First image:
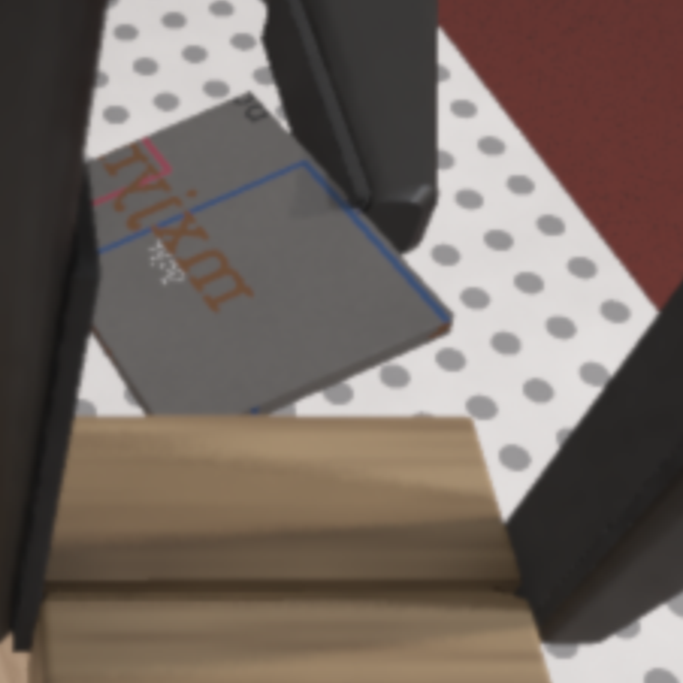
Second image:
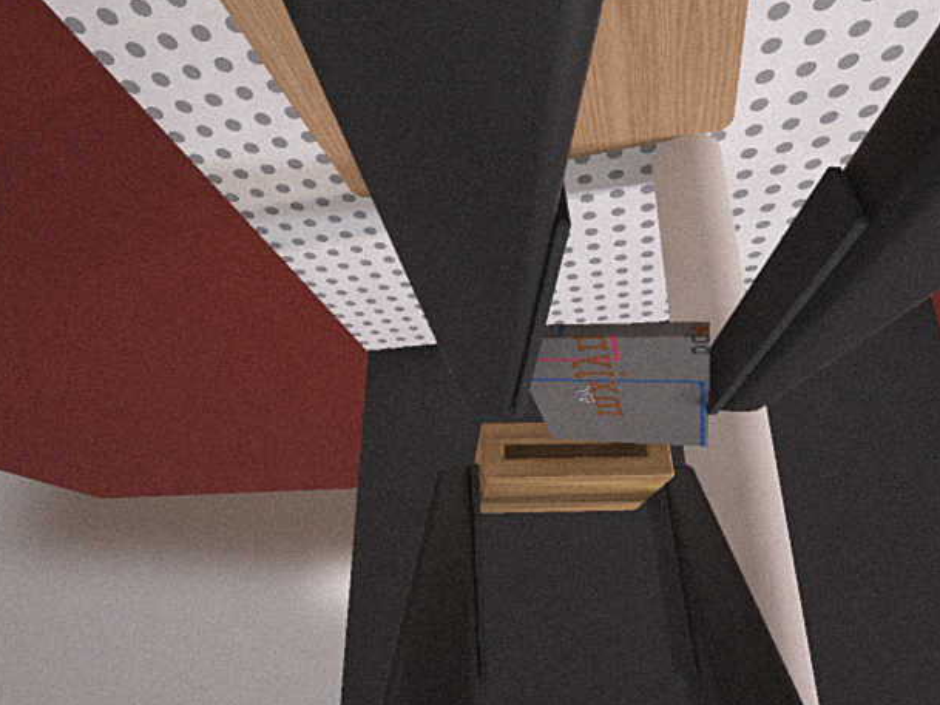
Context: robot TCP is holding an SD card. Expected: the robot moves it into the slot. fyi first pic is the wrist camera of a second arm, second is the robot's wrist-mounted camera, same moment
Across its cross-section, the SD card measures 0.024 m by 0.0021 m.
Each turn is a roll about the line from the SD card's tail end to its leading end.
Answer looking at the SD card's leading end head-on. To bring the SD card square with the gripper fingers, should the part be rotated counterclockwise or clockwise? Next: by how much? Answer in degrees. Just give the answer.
Clockwise, 13°

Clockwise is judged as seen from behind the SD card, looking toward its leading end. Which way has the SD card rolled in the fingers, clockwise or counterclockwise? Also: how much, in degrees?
Clockwise, 13°

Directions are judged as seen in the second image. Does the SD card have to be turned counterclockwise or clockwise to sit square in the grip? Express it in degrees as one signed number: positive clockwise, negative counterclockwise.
-13
